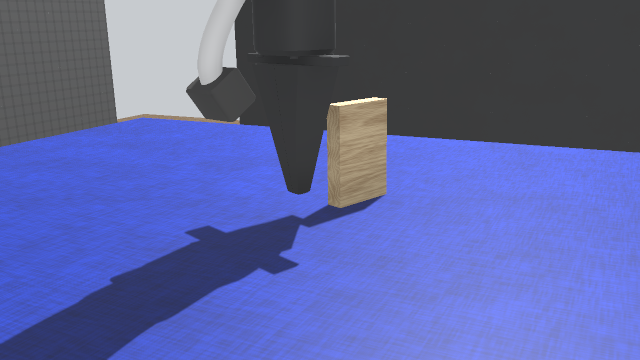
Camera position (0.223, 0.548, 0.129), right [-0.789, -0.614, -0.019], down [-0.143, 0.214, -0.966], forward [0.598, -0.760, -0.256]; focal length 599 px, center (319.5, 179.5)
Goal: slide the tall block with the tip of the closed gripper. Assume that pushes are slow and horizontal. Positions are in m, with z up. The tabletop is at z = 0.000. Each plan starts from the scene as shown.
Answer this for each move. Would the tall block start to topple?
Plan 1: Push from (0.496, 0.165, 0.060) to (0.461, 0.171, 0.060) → Yes
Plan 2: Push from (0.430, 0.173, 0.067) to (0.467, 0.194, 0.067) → Yes
